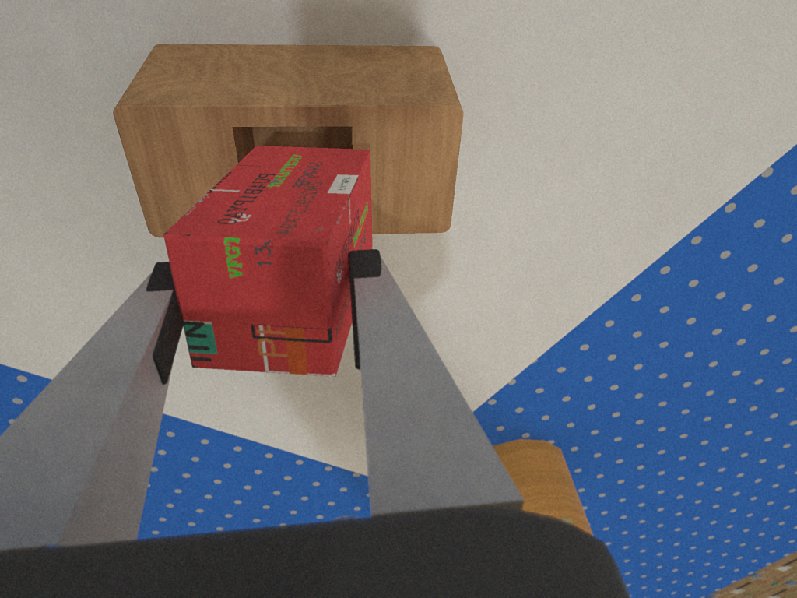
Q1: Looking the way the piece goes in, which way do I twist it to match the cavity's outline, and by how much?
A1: Clockwise, 2°
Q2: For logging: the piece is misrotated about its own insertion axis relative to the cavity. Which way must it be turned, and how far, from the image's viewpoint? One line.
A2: clockwise 2 degrees
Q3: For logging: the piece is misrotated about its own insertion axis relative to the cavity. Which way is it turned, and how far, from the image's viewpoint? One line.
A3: counterclockwise 2 degrees
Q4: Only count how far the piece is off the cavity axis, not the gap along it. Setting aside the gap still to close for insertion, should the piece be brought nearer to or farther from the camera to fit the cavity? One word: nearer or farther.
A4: farther
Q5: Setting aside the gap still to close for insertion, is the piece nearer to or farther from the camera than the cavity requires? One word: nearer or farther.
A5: nearer
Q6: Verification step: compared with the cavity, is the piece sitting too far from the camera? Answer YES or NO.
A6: NO
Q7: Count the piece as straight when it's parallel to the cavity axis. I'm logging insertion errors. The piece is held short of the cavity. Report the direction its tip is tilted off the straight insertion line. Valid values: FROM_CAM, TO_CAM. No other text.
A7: FROM_CAM
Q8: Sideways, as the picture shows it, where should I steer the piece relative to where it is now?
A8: Further left
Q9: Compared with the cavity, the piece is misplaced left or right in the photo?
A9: Right
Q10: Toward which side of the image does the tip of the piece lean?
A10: Right
